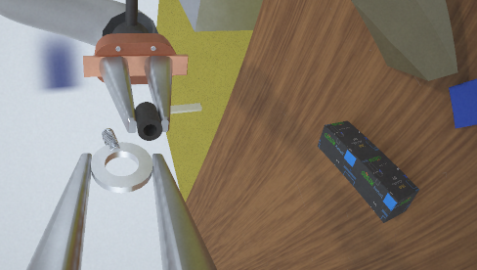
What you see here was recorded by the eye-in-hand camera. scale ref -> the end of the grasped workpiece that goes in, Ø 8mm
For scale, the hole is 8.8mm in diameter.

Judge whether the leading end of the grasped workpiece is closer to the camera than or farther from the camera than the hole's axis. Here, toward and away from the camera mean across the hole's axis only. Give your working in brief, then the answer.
Tip at (107, 132), hole at (150, 130)
Gap along the axis ≈ 1.2 mm
Pushed straight in, it lands at (107, 131)
Its miss has a component of 4.0 px closer to the camera
Scale that way ≈ 1.34 px/mm
Offset = 4.0 / 1.34 = 3.0 mm
Final answer: Closer
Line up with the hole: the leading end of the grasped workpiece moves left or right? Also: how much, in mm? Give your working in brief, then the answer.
Tip at (107, 132), hole at (150, 130)
Gap along the axis ≈ 1.2 mm
Pushed straight in, it lands at (107, 131)
Its miss has a component of 42.9 px left
Scale that way ≈ 1.6 px/mm
Offset = 42.9 / 1.6 = 26.8 mm
Final answer: 26.8 mm right
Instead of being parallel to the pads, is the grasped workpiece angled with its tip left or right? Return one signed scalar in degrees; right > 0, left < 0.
-18
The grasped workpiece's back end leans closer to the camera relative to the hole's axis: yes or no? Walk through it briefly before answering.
If it were straight, the grasped workpiece would be seen about 33° from end-on
It's seen about 43° from end-on
Its back end leans 43 - 33 = 10° farther from the camera, so its tip points closer to the camera
Final answer: No
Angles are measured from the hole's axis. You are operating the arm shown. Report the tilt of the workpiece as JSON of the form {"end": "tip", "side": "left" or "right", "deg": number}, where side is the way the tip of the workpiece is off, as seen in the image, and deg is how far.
{"end": "tip", "side": "left", "deg": 14}
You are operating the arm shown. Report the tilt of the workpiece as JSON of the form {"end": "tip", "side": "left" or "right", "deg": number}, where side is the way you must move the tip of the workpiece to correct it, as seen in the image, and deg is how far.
{"end": "tip", "side": "right", "deg": 14}
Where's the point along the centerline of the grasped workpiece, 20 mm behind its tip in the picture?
(116, 154)
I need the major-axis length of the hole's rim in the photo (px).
14
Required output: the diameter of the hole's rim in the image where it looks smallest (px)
12
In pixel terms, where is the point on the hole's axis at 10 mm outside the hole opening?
(152, 139)
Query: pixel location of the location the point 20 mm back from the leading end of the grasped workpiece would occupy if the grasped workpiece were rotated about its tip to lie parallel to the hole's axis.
(107, 151)
